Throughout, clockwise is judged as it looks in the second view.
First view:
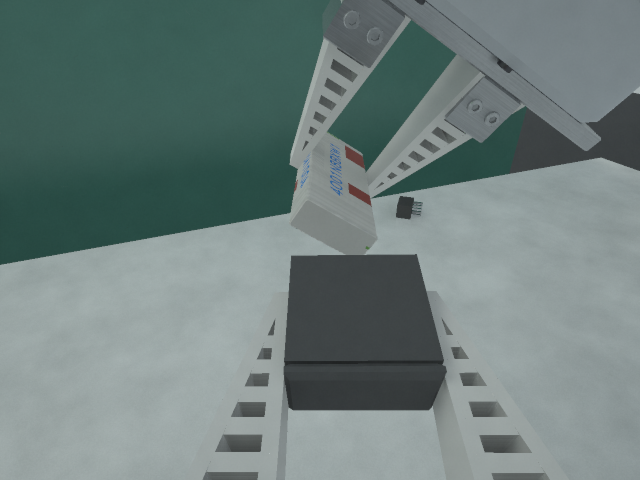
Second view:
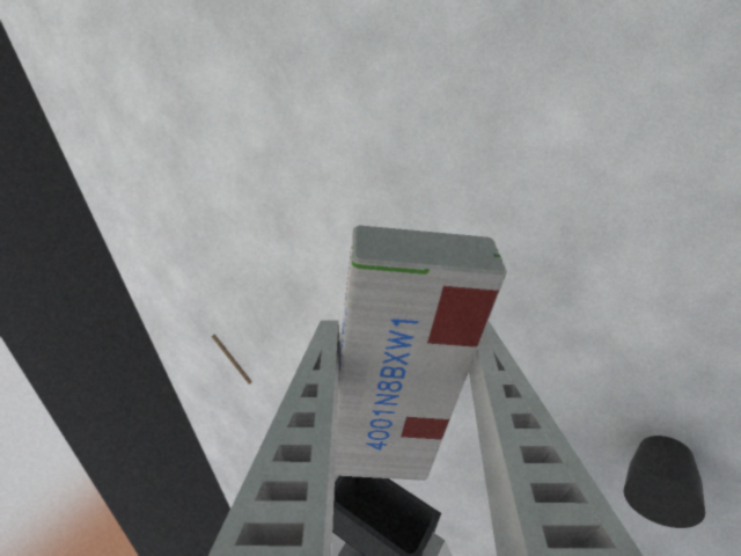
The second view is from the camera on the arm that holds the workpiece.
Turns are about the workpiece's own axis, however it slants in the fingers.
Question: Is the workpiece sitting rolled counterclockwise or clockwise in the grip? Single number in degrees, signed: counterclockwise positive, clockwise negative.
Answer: 0
